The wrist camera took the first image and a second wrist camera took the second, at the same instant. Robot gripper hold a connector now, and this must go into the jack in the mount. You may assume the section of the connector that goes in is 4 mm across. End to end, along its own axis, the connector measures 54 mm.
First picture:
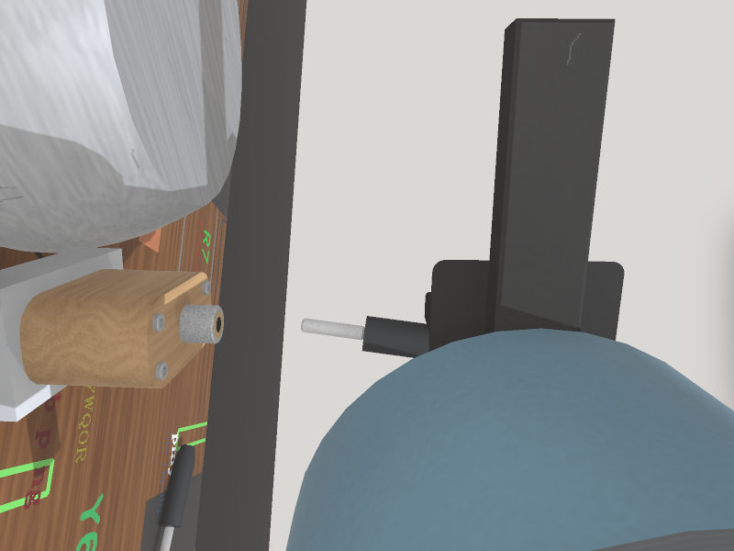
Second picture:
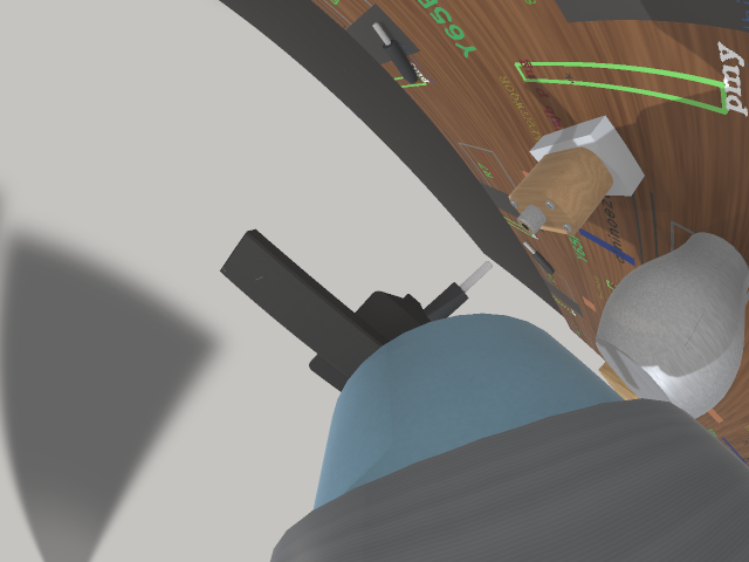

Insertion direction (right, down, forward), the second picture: [0.67, -0.72, -0.17]
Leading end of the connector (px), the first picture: [302, 324]
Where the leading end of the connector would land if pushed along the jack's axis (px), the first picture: [221, 322]
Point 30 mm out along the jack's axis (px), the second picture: [481, 275]
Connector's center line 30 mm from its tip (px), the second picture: [441, 308]
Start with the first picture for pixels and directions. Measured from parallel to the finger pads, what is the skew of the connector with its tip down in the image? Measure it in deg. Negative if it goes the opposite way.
-6.2
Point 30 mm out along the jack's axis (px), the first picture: [325, 328]
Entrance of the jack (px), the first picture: [218, 324]
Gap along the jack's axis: 23 mm
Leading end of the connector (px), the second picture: [490, 263]
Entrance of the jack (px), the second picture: [525, 226]
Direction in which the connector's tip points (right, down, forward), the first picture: [-0.99, -0.13, 0.04]
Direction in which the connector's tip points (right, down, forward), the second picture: [0.73, -0.67, -0.11]
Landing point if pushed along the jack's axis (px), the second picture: [523, 226]
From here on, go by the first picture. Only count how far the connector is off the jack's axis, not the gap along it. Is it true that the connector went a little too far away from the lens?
Yes
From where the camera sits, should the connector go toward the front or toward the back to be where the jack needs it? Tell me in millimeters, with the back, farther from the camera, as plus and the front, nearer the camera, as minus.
-2 mm
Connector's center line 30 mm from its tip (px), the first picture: [406, 339]
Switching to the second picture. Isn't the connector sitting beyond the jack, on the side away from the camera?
Yes
